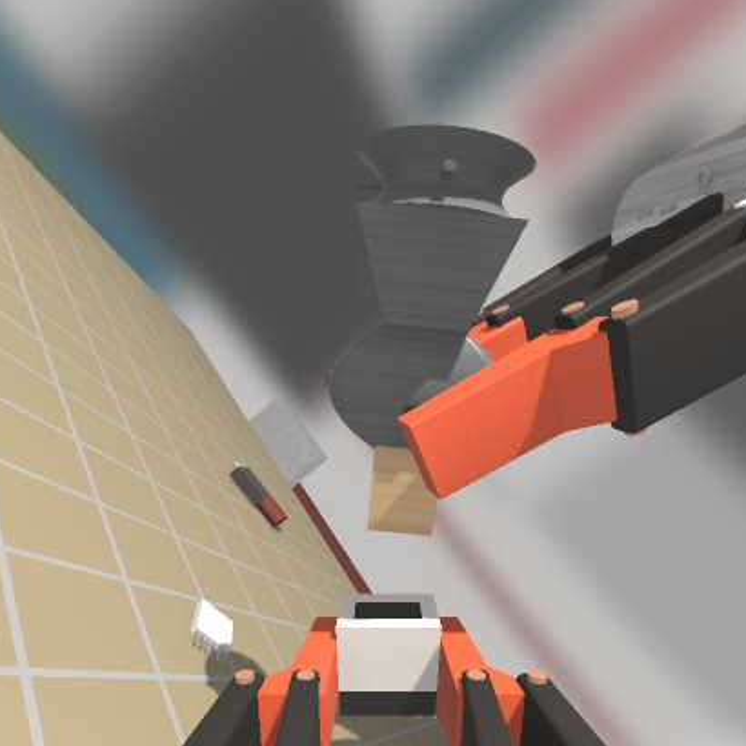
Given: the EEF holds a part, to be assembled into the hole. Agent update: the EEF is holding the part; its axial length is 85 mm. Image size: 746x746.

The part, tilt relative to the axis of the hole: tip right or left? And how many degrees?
Left, 5°
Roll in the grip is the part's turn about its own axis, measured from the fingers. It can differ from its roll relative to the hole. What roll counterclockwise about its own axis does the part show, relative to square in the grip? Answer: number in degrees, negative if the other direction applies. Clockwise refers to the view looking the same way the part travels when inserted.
-19
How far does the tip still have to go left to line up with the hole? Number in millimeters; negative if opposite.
3
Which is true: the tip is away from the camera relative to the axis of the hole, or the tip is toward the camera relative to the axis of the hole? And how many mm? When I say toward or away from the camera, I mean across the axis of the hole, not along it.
Away, 3 mm
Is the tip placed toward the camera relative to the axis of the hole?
No
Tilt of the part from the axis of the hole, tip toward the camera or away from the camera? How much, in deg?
Away, 3°
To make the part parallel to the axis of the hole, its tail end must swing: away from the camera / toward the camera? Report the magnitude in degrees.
Away, 3°
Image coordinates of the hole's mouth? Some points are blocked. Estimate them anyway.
[387, 609]
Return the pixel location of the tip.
[399, 528]
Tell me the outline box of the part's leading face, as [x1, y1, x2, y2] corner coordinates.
[368, 520, 429, 536]
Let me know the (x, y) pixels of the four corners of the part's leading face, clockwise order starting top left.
[370, 520], [428, 526], [429, 536], [368, 529]
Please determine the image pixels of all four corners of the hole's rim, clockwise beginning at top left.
[355, 601], [419, 601], [422, 618], [353, 618]
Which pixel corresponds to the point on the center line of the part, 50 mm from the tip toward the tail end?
[422, 345]
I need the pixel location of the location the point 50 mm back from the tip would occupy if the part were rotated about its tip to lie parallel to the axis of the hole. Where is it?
[403, 344]
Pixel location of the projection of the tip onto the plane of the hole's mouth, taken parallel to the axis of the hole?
[397, 604]
